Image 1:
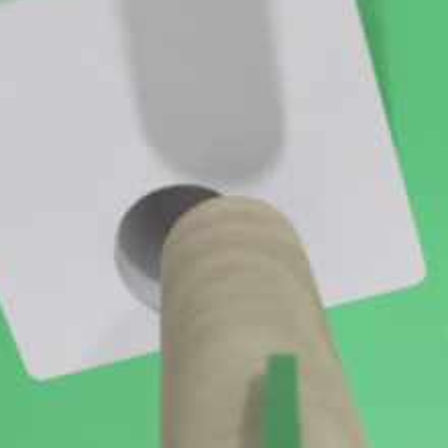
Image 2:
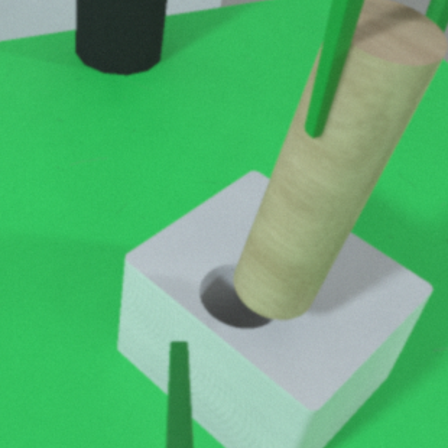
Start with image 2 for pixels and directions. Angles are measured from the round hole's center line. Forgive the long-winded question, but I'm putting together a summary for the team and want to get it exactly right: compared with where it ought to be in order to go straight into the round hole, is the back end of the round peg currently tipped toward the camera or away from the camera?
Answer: Toward

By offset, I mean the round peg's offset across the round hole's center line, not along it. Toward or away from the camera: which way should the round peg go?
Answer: Away from the camera

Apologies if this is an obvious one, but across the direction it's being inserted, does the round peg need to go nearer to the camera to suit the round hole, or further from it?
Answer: further

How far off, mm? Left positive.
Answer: -10.8 mm

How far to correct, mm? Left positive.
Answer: 10.8 mm

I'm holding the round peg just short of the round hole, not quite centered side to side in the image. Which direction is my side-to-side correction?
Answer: Leftward.

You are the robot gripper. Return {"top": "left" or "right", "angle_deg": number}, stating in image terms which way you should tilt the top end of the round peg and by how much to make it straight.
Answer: {"top": "left", "angle_deg": 5}
